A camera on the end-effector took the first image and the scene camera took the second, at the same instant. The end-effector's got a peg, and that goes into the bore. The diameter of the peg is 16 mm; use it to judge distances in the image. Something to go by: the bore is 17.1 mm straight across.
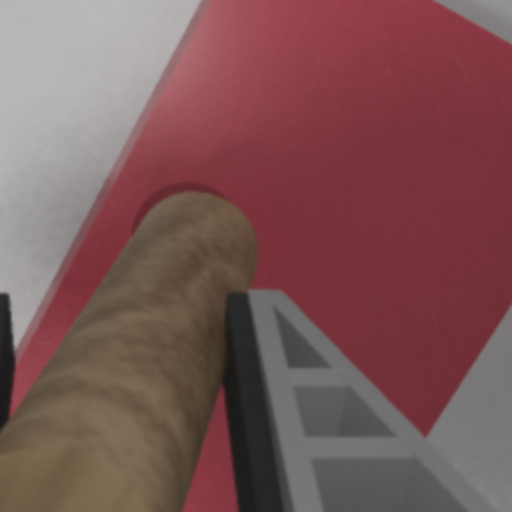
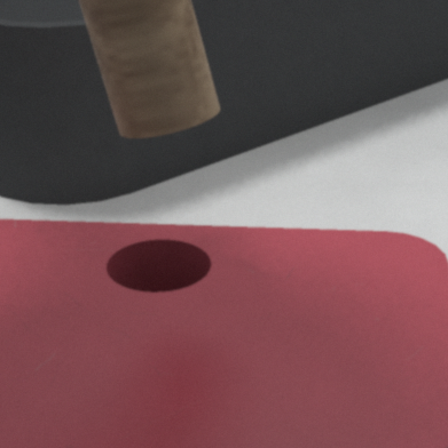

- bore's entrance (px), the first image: (186, 236)
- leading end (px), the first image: (196, 250)
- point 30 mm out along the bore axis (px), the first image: (203, 289)
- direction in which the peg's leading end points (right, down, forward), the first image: [0.25, -0.35, 0.91]
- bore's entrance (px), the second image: (159, 265)
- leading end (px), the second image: (169, 120)
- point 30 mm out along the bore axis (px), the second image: (145, 95)
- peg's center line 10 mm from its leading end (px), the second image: (151, 57)
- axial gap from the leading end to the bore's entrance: 25.0 mm
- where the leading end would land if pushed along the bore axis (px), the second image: (179, 259)
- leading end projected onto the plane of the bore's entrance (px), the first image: (184, 212)

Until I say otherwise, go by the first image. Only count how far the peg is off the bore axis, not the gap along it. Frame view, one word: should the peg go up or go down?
down

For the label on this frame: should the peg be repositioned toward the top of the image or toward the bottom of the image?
Bottom

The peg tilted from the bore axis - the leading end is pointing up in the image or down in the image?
up

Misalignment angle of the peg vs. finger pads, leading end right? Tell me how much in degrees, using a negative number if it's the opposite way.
14

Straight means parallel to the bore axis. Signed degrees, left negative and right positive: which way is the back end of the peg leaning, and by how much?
-14°

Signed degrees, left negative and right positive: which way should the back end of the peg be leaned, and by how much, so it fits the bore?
+14°
